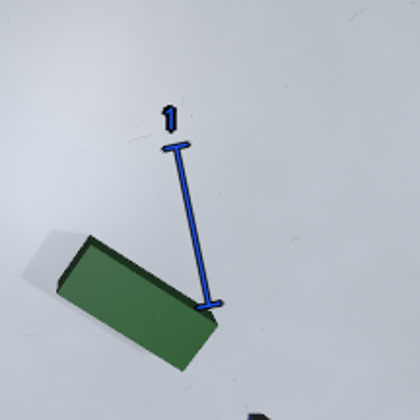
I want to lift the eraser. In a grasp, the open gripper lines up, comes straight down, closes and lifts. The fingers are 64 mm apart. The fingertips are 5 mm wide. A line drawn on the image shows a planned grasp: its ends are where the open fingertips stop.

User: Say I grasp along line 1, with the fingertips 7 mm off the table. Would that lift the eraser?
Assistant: No
